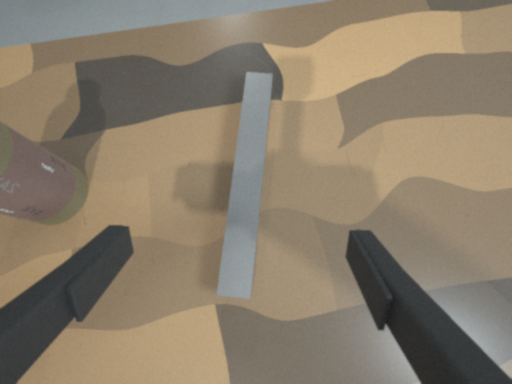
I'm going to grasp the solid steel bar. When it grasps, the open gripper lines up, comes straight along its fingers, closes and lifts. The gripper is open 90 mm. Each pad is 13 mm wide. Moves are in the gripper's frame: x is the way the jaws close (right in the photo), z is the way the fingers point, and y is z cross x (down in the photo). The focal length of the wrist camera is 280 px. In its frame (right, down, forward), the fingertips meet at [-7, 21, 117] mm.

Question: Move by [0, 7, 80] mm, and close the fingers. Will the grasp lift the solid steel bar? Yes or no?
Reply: Yes

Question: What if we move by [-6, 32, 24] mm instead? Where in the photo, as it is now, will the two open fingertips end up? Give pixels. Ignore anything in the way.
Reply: [150, 265] and [316, 269]

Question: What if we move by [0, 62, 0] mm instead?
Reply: [151, 344] and [331, 349]

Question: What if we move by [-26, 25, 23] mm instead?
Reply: [109, 255] and [279, 259]

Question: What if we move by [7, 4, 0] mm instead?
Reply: [149, 248] and [362, 252]
